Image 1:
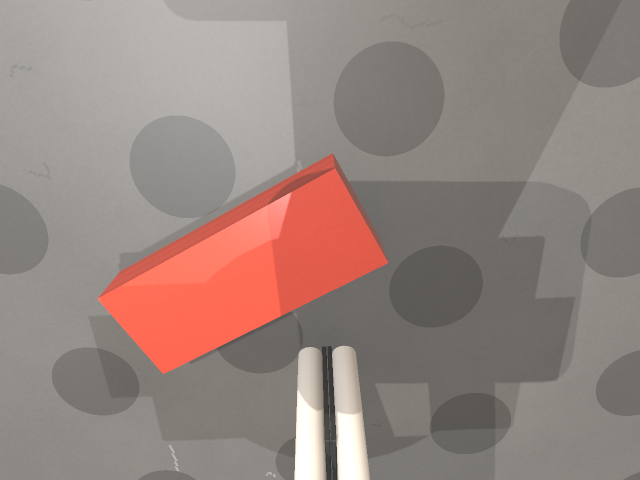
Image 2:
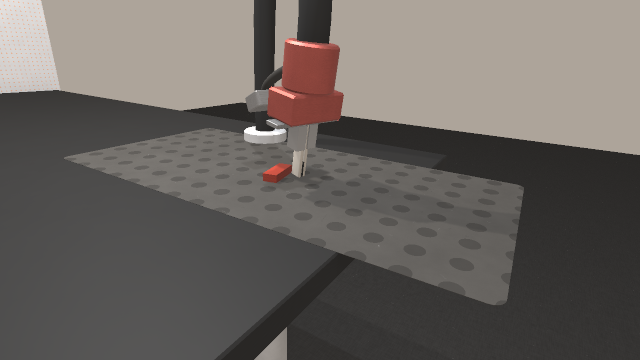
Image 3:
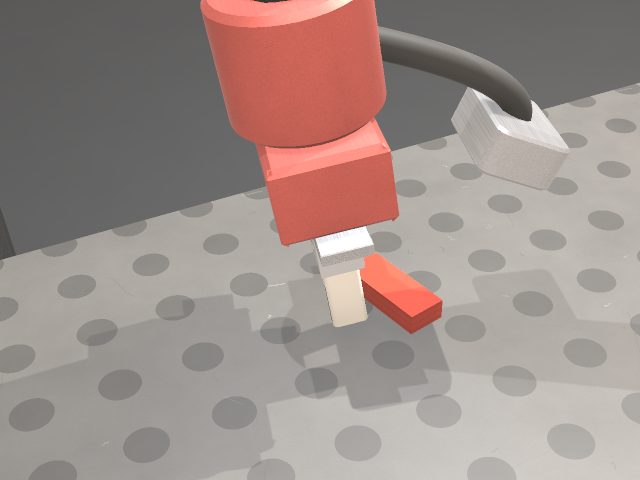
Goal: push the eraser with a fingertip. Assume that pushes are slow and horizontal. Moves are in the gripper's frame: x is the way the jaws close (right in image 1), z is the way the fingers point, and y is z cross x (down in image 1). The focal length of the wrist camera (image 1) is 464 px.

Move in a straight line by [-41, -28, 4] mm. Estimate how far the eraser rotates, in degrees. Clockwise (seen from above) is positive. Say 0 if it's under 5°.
46
